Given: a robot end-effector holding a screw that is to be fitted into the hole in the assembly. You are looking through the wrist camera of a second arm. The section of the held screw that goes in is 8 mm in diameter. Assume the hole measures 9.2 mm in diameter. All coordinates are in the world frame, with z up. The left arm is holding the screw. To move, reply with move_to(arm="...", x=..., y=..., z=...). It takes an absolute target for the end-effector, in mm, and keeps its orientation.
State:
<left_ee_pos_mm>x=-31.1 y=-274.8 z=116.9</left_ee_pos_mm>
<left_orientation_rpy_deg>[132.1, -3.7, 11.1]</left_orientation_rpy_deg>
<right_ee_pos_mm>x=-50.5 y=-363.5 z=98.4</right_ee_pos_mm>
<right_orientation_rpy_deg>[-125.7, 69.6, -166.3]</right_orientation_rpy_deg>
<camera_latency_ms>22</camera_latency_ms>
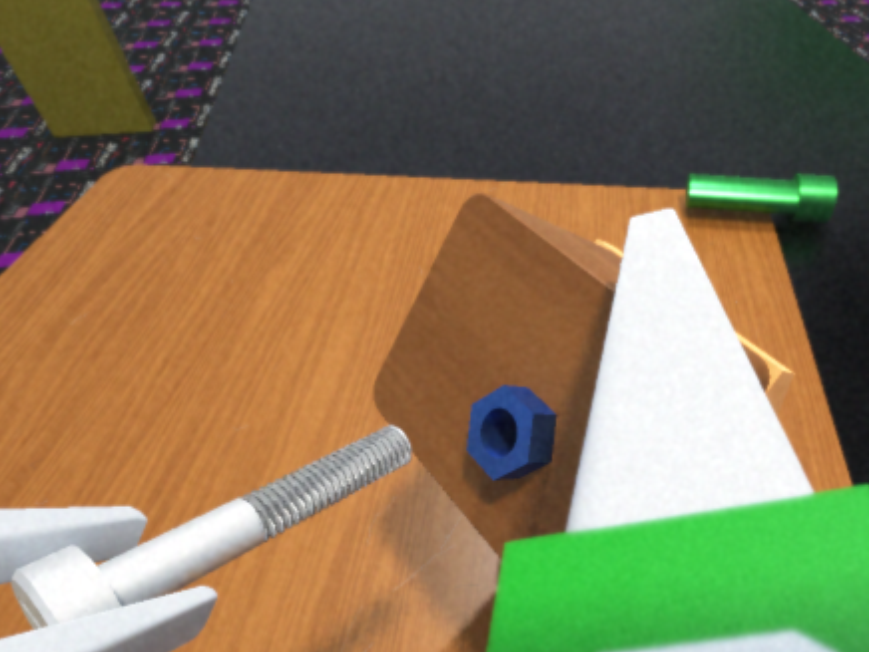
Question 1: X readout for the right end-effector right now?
-50.5
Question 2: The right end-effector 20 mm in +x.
move_to(arm="right", x=-30.5, y=-363.5, z=98.4)
